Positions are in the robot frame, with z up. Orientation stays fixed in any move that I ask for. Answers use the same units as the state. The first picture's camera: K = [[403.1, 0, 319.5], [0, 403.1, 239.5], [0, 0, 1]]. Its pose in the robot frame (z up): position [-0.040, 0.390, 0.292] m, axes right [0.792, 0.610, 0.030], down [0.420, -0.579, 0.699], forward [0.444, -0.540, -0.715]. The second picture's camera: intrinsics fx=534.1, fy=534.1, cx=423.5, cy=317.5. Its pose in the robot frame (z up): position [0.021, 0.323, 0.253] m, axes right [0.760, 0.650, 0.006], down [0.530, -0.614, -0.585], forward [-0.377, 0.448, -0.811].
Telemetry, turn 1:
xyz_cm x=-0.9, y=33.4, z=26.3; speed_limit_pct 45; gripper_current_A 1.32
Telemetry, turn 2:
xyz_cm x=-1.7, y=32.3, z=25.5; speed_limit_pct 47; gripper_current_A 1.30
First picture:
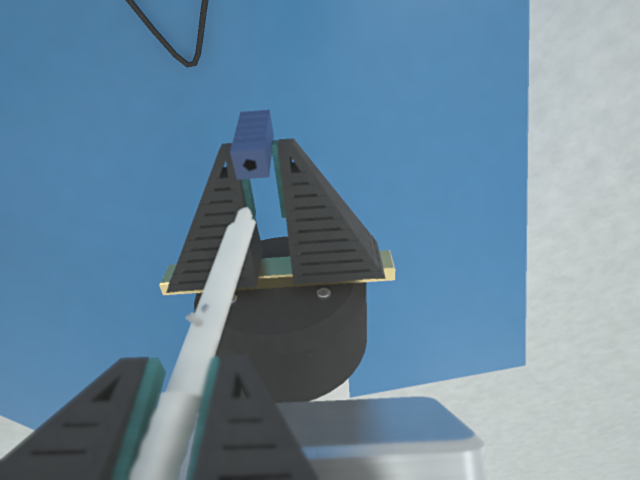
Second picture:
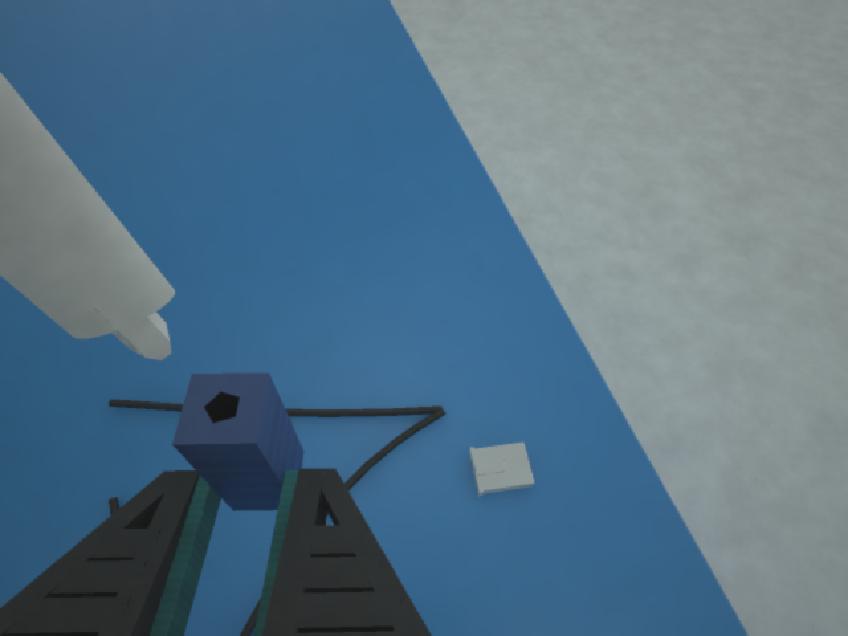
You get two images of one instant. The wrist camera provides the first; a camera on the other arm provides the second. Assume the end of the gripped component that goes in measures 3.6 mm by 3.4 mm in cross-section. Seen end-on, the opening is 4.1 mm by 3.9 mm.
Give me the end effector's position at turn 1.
x=-0.9, y=33.4, z=26.3
